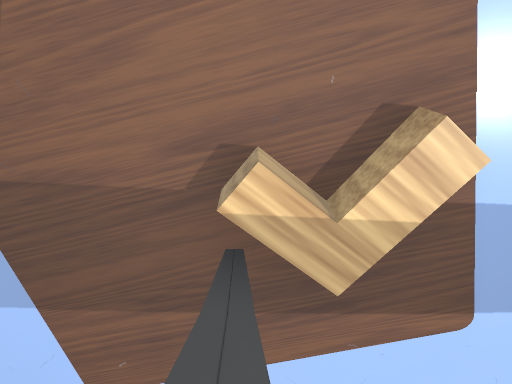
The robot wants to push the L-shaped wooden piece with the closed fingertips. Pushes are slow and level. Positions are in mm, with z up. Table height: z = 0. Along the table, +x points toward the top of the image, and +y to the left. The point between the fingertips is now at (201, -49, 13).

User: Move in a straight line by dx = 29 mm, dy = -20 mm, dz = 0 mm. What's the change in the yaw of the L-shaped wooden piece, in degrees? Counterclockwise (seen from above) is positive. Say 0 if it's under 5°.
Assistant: -15

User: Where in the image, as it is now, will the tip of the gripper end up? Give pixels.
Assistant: (275, 204)

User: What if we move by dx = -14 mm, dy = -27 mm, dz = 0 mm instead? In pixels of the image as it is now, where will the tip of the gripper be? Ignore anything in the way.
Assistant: (285, 277)
